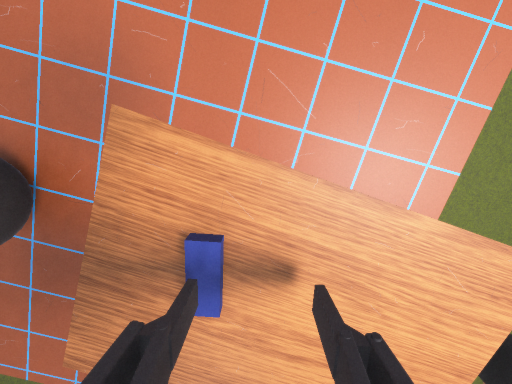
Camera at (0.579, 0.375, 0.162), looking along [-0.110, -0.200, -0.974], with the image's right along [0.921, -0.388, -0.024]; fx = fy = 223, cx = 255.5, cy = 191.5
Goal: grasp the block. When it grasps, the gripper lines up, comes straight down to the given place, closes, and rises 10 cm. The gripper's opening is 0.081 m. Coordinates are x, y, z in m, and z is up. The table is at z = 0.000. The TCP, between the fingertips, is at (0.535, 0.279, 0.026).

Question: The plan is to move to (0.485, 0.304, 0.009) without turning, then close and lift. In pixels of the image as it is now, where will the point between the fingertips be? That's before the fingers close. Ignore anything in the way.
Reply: (185, 275)

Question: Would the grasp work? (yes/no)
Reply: yes

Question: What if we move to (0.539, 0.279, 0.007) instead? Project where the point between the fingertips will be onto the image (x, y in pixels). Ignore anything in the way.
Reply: (261, 276)

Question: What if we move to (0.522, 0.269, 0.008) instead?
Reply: (246, 294)

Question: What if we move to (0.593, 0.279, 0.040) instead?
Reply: (342, 279)

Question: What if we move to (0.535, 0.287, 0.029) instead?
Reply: (250, 288)

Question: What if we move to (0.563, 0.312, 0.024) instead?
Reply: (276, 239)
